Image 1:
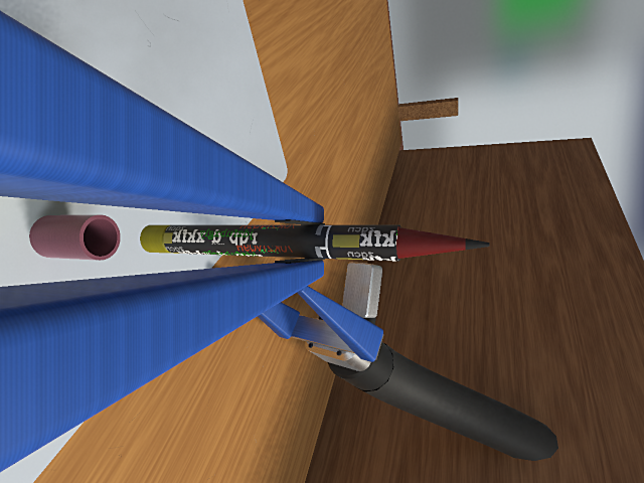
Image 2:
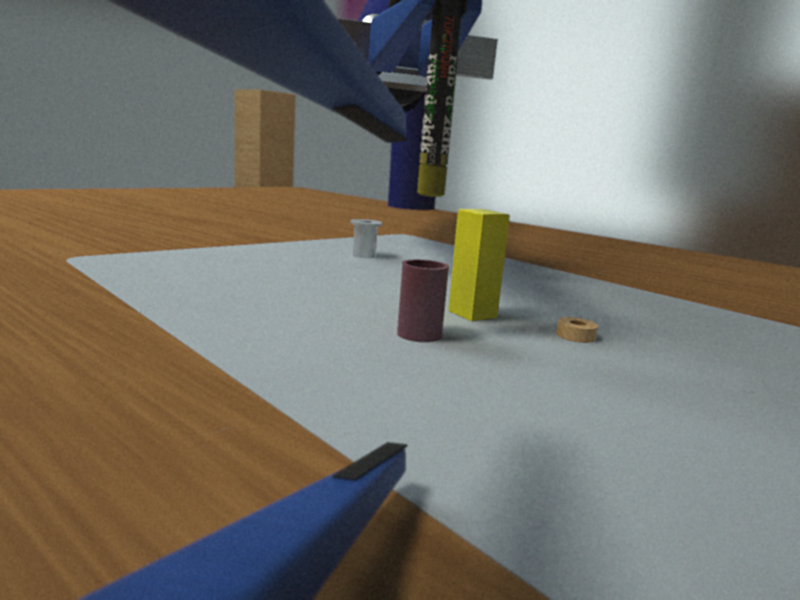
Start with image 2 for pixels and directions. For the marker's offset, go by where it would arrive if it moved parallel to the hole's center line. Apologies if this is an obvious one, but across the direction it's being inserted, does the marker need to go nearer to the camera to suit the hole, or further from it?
nearer
